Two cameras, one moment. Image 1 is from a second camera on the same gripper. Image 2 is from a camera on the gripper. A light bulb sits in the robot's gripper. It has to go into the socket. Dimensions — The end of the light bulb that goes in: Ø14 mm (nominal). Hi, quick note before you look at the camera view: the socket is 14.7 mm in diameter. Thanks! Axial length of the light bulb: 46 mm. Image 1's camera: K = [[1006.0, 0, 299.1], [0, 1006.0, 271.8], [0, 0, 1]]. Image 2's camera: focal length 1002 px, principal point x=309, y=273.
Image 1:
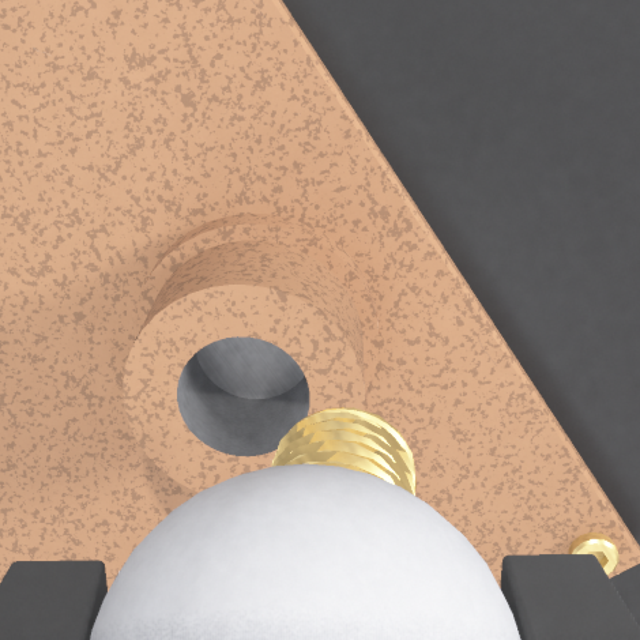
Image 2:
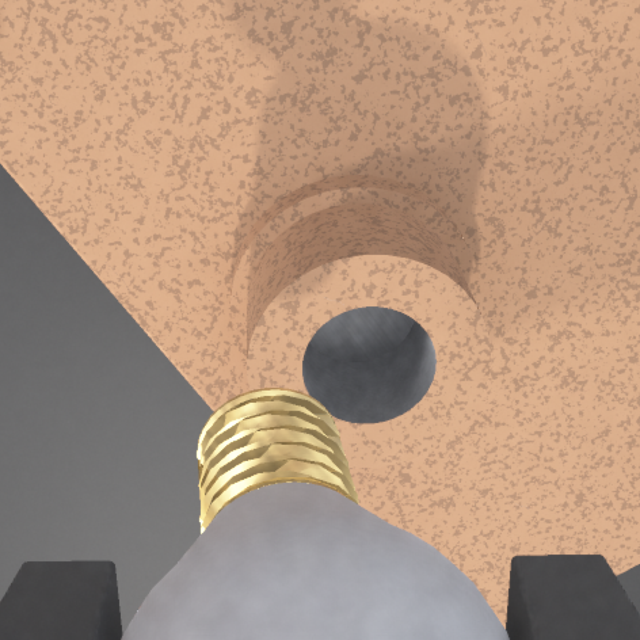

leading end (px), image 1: x=345, y=470
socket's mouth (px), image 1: x=243, y=397
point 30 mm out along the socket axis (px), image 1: x=207, y=566
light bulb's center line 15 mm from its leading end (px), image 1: x=329, y=554
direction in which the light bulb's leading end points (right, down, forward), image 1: [0.13, -0.27, 0.95]
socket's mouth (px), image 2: x=369, y=366
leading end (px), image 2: x=268, y=443
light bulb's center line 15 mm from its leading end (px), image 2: x=287, y=556
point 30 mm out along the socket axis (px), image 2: x=409, y=550
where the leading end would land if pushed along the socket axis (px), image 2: x=265, y=368
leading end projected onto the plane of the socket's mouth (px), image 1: x=345, y=401
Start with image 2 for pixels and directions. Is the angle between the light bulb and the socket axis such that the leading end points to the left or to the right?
left
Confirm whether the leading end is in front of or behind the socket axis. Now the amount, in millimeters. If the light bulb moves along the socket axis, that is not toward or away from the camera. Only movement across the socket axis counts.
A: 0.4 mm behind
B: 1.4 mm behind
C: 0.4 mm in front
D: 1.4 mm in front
D
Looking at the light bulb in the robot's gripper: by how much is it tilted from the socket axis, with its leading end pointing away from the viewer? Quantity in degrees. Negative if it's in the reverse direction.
-4
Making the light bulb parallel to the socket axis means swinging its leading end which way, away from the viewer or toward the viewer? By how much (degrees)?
4° away
